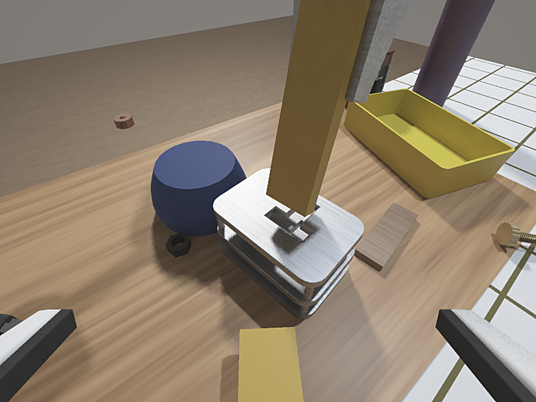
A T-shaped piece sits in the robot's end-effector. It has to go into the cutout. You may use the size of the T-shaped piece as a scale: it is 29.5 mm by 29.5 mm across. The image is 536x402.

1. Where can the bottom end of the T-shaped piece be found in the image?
[298, 198]

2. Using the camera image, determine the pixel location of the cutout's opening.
[298, 214]

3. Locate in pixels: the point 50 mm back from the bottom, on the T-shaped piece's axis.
[319, 117]

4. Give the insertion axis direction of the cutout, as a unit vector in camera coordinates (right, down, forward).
[-0.02, 0.70, 0.71]

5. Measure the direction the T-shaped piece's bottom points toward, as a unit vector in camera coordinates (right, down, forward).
[-0.16, 0.85, 0.51]

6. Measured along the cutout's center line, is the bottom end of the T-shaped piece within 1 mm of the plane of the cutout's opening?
No

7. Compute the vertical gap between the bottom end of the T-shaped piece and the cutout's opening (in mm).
13.4 mm

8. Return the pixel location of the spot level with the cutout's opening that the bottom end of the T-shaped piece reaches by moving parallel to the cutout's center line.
[296, 212]

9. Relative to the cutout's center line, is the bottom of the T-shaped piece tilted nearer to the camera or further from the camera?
Nearer

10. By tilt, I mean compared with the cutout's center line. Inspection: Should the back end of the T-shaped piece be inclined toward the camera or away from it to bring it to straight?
The back end should be inclined 16° toward the camera.

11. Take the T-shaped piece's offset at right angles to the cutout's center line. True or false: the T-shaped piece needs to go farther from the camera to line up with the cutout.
False

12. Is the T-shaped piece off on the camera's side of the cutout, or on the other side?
the other side

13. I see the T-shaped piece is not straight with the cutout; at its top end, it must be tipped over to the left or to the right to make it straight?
It must be tipped to the left.

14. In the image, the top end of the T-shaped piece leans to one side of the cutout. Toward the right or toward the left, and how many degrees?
Toward the right, 6°
